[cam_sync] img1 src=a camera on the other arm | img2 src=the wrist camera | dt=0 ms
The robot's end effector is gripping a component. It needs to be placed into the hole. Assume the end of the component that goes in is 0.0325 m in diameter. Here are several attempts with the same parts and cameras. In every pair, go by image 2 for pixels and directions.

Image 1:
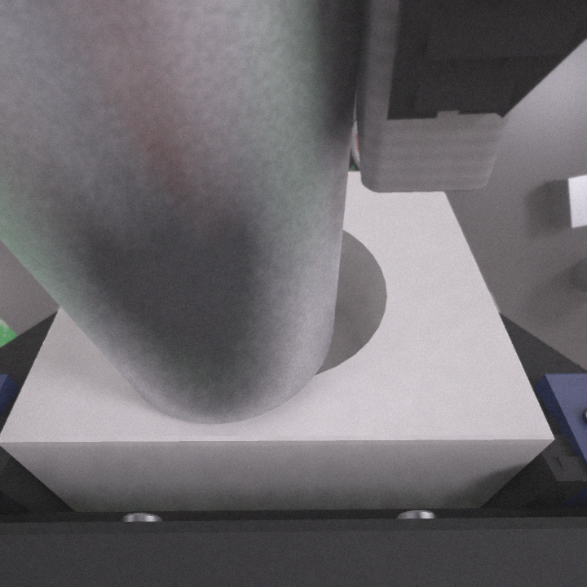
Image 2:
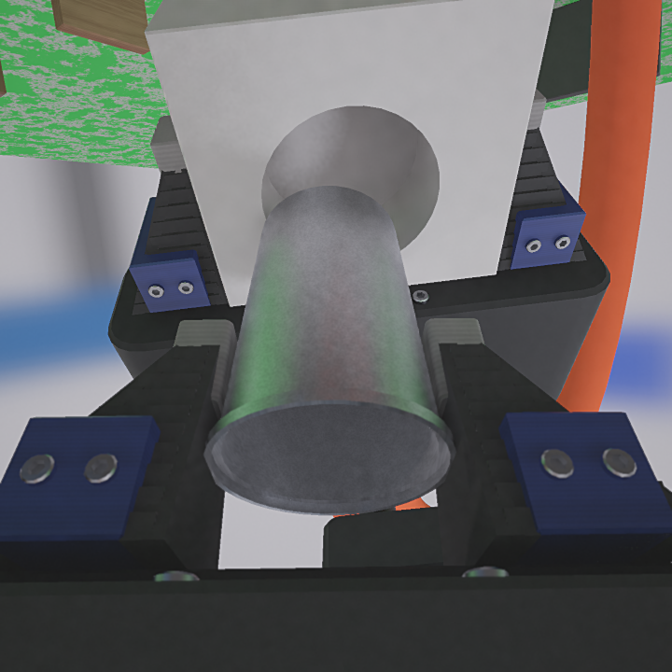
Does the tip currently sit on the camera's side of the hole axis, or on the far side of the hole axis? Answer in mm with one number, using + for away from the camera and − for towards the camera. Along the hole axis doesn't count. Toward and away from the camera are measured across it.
10.3
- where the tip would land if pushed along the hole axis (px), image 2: (328, 240)

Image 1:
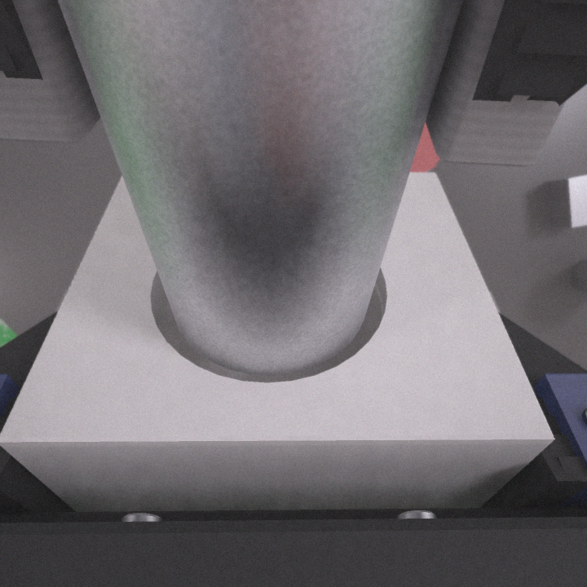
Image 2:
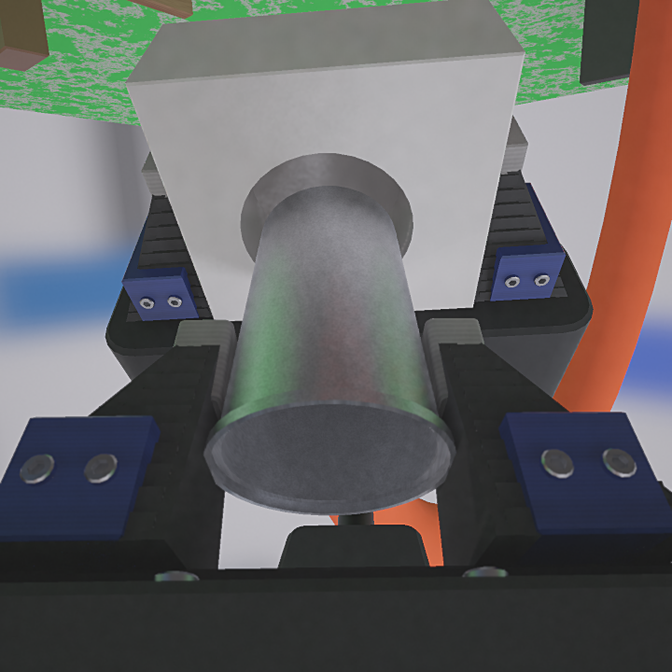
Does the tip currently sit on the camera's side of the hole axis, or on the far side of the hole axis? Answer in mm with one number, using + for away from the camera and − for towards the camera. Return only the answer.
3.2
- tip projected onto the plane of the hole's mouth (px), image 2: (328, 244)

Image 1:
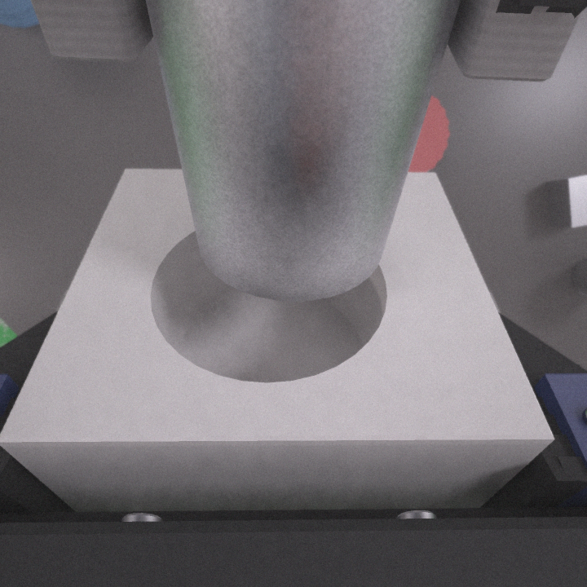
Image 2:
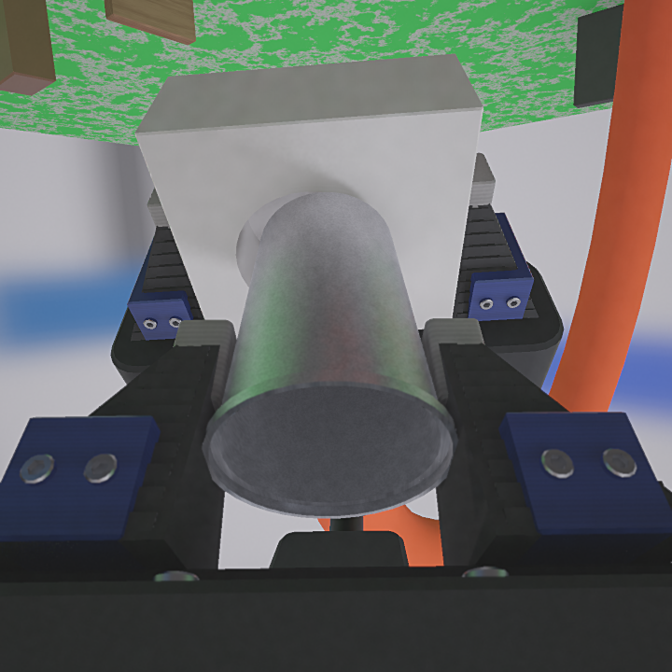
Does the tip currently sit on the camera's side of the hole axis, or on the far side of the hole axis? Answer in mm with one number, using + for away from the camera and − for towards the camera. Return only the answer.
-6.7
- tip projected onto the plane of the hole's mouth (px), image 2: (326, 240)

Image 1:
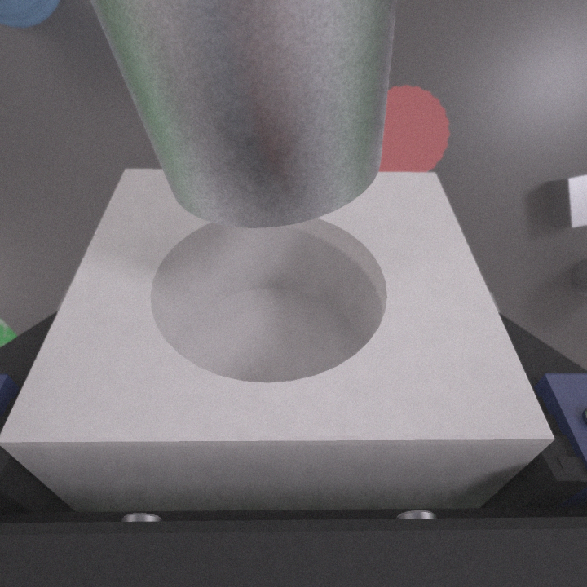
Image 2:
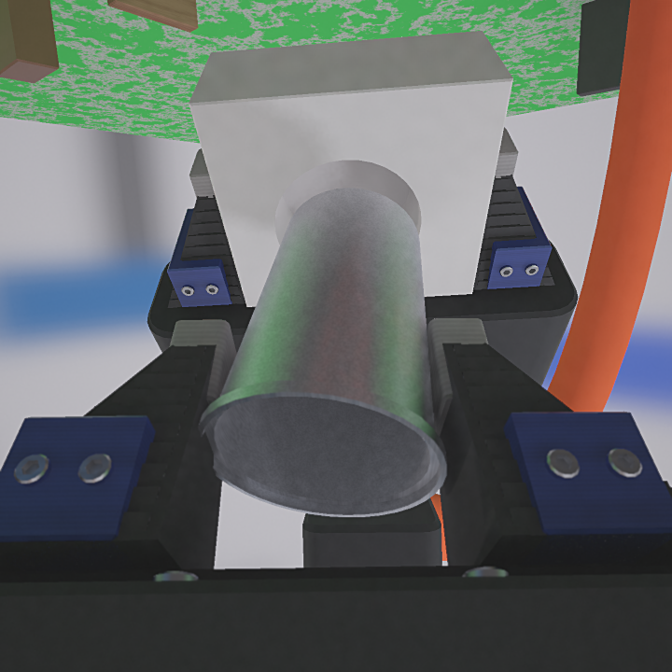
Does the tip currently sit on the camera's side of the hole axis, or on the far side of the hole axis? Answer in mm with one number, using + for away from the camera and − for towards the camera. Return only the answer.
-7.5
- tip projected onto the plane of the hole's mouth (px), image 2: (349, 204)
